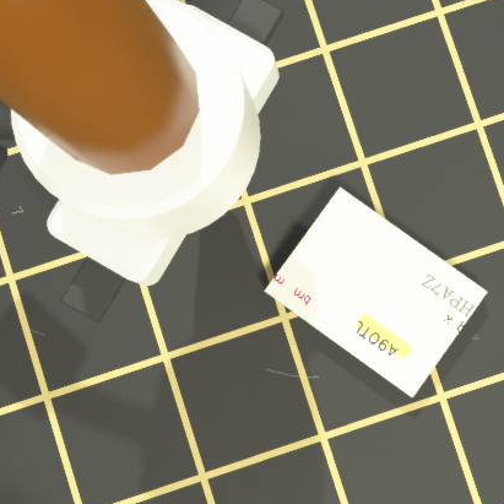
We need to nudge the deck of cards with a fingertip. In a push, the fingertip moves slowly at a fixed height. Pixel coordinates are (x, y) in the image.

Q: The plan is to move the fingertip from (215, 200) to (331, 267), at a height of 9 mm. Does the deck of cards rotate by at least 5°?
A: No
